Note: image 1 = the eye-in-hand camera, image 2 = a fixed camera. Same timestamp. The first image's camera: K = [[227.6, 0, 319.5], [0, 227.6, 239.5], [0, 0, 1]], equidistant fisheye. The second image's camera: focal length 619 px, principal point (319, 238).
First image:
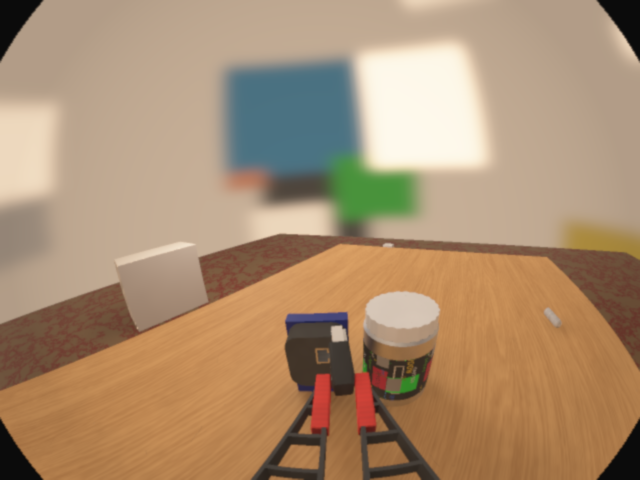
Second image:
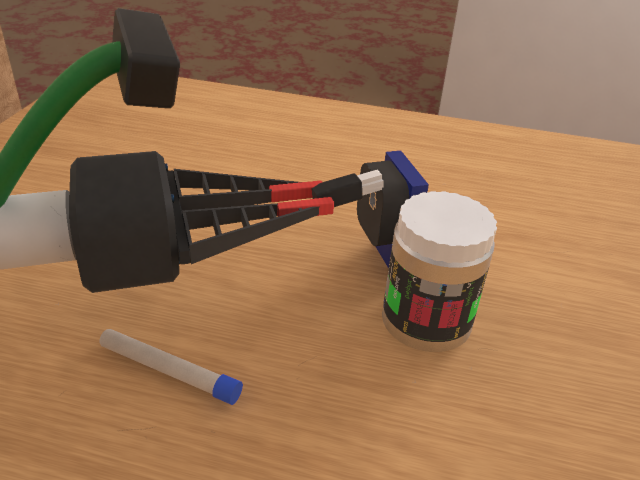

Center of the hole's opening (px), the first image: (322, 356)
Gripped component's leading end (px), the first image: (336, 332)
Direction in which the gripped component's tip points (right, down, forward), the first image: [-0.03, -0.34, 0.94]
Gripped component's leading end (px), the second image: (380, 179)
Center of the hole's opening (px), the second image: (372, 198)
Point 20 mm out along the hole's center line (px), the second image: (344, 201)
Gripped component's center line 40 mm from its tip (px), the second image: (322, 196)
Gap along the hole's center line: 1 mm
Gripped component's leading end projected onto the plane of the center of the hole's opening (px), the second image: (381, 179)
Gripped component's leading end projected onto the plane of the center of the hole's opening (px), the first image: (336, 331)
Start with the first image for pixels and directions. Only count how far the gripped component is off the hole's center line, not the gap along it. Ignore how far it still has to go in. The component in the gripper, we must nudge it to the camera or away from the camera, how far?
Away from the camera, 22 mm.
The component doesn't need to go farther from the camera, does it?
Yes, it does.
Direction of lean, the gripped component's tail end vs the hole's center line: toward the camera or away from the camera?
Away
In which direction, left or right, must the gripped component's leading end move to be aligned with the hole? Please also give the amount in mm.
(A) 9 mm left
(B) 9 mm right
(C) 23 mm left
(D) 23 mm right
A
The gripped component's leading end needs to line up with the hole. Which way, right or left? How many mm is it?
Left, 9 mm
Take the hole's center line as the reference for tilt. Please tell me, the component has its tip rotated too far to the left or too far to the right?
Too far to the left.
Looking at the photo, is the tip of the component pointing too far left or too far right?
It's pointing too far left.
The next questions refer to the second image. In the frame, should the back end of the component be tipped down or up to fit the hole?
up
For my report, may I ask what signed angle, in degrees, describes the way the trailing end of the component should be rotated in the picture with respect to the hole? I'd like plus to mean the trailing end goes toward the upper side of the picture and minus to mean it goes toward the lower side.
+9.3°
